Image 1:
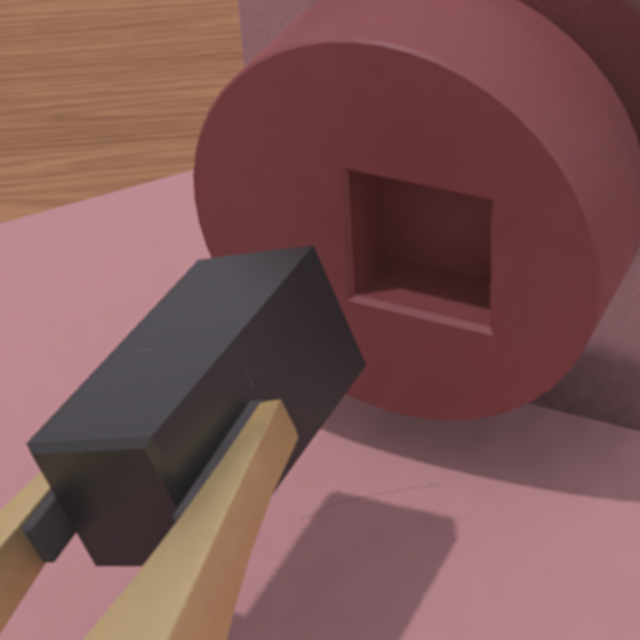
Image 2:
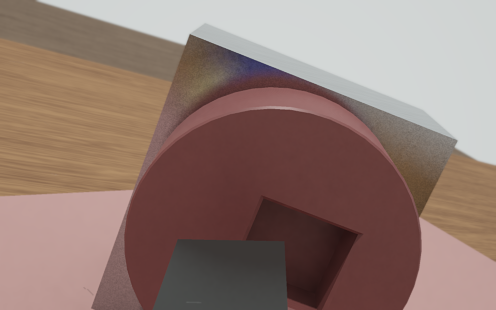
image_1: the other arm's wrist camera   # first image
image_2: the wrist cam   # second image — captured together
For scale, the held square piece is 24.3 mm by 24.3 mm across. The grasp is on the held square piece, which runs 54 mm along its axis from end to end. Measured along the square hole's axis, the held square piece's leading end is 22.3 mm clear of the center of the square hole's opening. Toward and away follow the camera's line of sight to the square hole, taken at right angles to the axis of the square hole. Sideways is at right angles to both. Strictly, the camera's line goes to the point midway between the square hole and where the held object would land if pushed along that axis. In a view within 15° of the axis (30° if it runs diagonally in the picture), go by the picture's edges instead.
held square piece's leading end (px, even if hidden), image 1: [285, 308]
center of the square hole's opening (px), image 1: [418, 252]
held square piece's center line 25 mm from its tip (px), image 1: [215, 393]
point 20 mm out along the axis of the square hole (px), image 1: [372, 313]
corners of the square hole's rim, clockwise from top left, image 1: [345, 172], [489, 203], [488, 330], [352, 297]
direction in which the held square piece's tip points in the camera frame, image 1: [0.37, -0.56, 0.74]
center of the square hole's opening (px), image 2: [291, 261]
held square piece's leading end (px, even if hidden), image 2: [231, 285]
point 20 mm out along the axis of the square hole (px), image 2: [294, 298]
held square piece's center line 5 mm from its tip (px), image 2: [229, 296]
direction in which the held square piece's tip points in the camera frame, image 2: [0.03, -0.27, 0.96]
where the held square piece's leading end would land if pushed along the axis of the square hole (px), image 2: [236, 246]
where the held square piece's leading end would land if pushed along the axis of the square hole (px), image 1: [340, 241]
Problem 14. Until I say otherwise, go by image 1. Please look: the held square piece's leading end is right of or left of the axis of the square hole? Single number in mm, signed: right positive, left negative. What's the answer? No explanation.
-12.3
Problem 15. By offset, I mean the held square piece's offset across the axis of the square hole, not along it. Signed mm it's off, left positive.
12.3 mm
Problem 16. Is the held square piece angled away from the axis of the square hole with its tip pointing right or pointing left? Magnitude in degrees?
0.0 degrees
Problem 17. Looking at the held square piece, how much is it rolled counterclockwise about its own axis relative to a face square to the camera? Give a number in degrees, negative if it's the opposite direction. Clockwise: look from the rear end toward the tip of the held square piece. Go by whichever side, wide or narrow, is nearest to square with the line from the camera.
-34.8
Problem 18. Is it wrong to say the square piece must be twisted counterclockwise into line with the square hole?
Yes
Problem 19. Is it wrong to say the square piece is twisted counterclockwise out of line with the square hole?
No
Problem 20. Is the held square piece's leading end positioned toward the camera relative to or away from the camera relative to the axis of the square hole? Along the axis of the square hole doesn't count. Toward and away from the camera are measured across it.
away
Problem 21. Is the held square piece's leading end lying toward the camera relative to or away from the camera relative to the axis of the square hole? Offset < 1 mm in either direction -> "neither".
away
